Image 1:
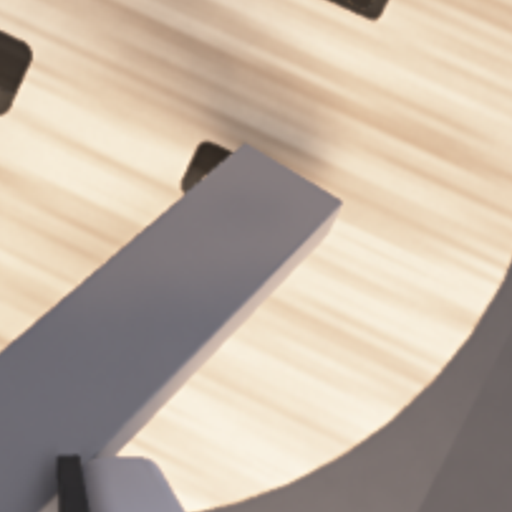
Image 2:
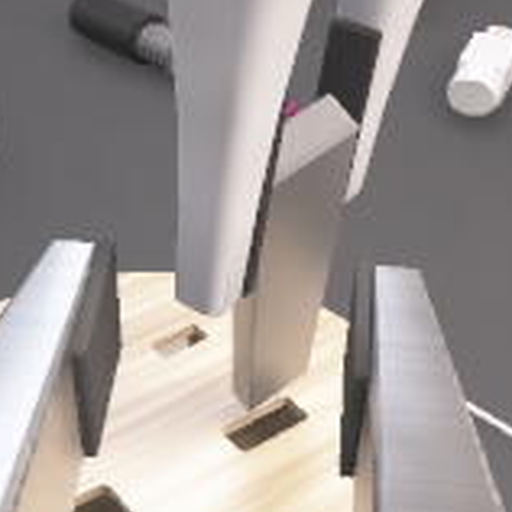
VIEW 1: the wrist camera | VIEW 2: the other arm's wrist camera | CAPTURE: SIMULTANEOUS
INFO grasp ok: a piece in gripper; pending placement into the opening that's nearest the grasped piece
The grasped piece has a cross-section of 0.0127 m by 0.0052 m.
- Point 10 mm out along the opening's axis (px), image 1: x=245, y=208
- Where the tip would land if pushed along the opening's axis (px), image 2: x=269, y=403

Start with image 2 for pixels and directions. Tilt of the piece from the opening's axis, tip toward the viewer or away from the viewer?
Away

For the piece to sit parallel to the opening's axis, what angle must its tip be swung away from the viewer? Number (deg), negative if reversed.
-29
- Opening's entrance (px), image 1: x=246, y=191
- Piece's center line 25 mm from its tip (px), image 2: x=275, y=331

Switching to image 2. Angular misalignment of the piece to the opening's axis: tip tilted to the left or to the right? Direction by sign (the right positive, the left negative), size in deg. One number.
-1

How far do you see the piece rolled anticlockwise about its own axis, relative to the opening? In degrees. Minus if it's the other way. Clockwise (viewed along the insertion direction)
0

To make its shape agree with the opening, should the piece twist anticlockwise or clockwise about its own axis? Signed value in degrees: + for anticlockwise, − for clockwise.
0
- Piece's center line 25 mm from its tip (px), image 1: x=184, y=284
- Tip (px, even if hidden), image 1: x=288, y=186

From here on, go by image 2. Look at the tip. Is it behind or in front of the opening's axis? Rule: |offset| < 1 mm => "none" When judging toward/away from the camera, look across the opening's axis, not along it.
Behind
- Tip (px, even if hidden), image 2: x=269, y=381

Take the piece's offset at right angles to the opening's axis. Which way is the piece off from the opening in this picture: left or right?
right
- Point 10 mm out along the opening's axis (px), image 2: x=266, y=381
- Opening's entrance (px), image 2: x=265, y=423

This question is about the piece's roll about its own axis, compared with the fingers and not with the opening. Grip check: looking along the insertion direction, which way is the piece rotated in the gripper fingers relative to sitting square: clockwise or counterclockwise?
Clockwise
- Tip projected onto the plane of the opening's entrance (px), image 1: x=287, y=178

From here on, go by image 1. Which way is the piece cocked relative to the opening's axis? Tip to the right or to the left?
Right

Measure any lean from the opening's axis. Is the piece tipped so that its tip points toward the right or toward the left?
Its tip points toward the right.

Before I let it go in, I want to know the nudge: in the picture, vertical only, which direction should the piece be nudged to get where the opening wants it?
Down

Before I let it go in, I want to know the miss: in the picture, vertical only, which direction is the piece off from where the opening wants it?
Up

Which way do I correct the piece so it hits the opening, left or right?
left

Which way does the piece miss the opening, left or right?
right
